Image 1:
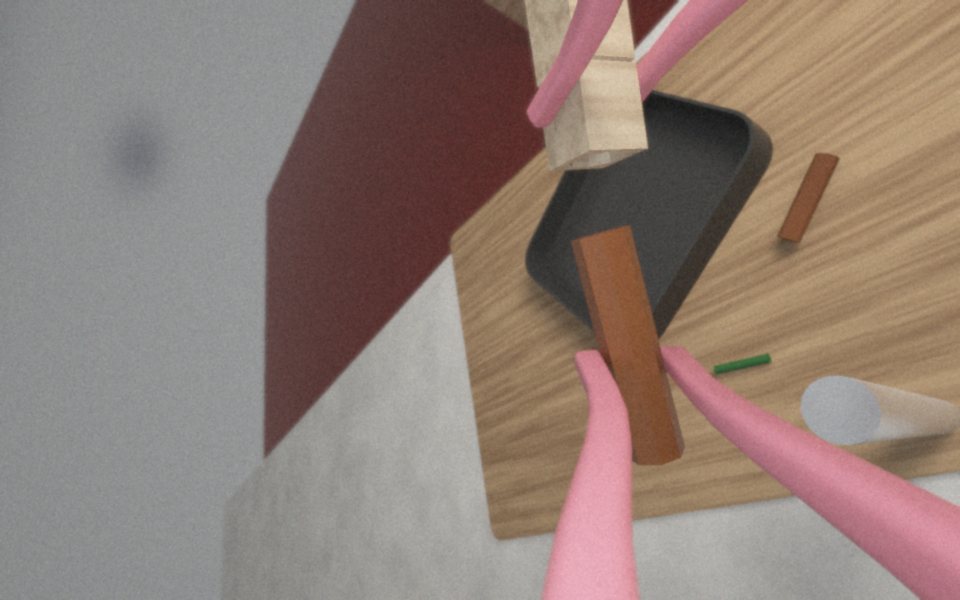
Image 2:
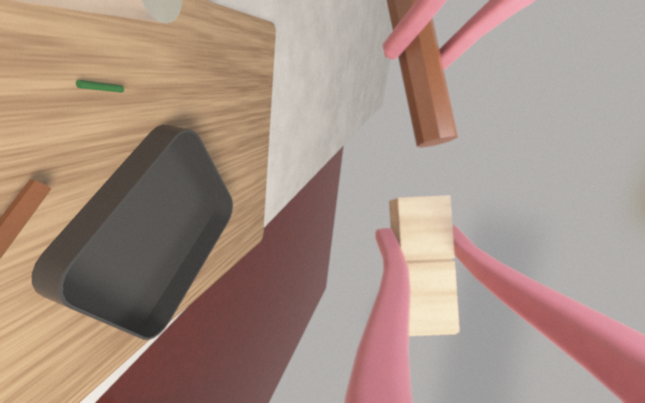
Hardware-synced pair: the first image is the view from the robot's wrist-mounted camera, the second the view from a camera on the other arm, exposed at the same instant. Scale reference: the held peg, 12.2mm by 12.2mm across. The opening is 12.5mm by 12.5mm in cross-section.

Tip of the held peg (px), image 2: (437, 142)
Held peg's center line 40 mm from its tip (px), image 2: (412, 25)
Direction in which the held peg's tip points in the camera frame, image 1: [-0.27, -0.96, -0.09]
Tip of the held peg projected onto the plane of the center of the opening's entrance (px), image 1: (588, 154)
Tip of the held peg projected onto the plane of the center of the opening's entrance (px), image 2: (440, 196)
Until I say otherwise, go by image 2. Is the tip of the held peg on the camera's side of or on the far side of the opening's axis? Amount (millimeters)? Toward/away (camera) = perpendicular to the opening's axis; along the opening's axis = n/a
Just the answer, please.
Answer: Camera's side, 3.0 mm
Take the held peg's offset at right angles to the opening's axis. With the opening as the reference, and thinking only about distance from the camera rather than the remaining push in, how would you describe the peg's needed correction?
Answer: Further from the camera
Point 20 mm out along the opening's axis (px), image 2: (413, 139)
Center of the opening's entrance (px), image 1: (596, 160)
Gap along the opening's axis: 17.8 mm
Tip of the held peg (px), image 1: (599, 233)
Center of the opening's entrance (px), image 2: (417, 198)
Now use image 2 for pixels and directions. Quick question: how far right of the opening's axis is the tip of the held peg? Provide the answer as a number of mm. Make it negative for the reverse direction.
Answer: +7.4
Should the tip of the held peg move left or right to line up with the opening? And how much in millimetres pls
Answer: Left, 7.4 mm
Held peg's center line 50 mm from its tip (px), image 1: (653, 441)
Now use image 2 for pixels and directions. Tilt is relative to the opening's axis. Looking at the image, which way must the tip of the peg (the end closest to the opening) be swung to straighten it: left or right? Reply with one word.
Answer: left
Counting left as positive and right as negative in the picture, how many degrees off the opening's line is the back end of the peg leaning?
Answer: 8°
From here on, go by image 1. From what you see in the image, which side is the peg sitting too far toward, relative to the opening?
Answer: The left
